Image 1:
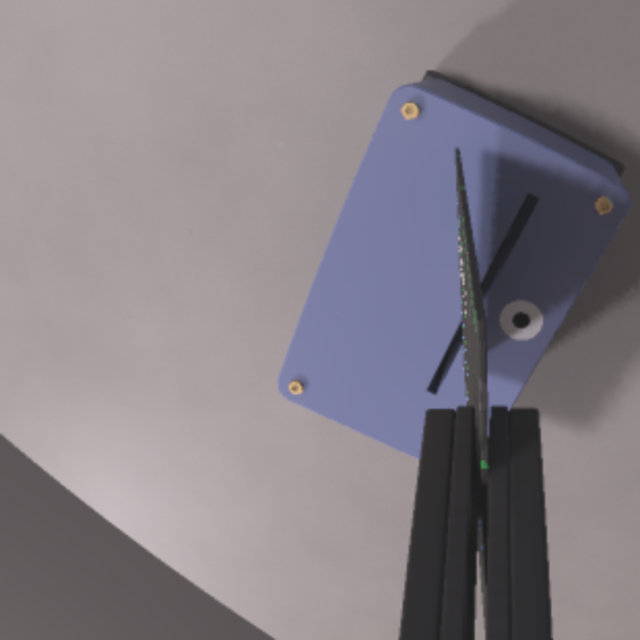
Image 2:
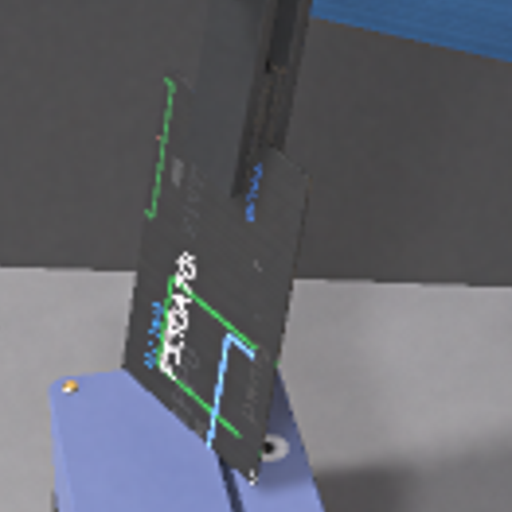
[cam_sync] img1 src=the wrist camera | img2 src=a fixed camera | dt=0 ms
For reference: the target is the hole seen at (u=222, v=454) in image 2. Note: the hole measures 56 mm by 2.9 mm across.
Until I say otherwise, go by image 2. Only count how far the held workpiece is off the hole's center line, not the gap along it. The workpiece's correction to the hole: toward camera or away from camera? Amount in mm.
Toward camera, 6 mm.
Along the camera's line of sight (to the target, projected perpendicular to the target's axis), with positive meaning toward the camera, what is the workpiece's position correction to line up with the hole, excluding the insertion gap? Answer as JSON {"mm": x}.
{"mm": 6}
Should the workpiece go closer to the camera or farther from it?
Closer
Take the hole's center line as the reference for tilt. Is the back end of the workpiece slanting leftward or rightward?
It slants rightward.
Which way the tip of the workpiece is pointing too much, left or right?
It points too much to the left.
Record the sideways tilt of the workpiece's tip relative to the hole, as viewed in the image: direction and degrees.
Left, 9°
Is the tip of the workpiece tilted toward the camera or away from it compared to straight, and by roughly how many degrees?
Toward the camera, 2°
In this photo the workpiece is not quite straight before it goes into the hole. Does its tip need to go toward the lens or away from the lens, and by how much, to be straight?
Away from the lens, 2°
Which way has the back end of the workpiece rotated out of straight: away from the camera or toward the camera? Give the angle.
Away from the camera, 2°
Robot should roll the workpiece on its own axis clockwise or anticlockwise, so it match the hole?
clockwise
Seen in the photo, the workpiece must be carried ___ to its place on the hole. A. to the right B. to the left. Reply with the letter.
A
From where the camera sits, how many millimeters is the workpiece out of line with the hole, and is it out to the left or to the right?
8 mm, to the left
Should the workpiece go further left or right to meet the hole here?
right
